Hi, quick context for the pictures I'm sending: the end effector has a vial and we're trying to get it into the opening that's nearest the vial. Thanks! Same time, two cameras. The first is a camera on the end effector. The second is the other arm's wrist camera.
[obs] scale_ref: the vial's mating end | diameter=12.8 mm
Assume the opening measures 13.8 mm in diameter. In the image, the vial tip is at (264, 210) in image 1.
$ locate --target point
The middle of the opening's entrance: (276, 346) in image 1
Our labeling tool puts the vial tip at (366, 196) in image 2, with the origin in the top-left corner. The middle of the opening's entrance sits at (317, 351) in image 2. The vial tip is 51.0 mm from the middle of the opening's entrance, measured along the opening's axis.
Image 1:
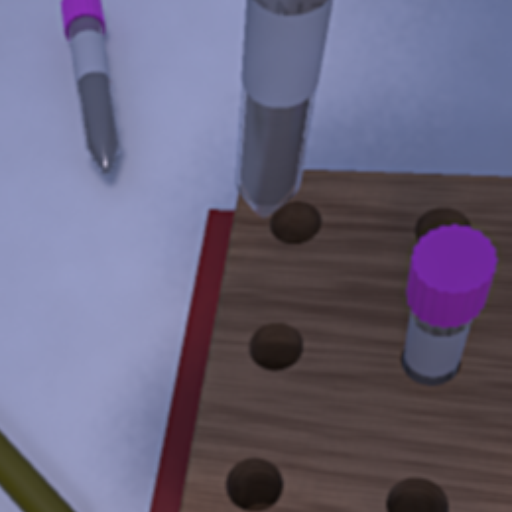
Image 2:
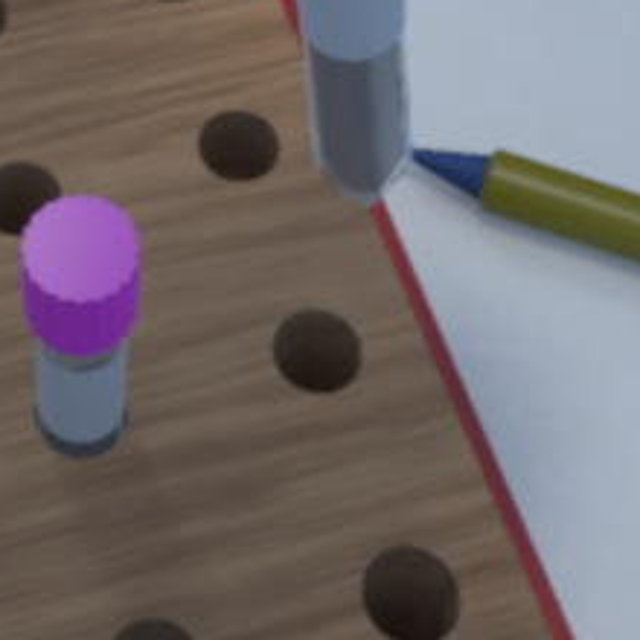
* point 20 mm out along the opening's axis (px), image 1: (272, 308)
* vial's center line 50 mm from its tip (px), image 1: (284, 36)
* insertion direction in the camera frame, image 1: [0.22, 0.39, 0.90]
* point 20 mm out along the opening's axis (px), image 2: (327, 281)
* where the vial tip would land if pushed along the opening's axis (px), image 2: (336, 384)
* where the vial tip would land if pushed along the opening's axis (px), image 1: (275, 326)
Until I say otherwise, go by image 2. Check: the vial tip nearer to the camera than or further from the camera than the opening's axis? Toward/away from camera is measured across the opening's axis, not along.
nearer
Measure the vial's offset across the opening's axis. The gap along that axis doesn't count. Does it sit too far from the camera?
No.
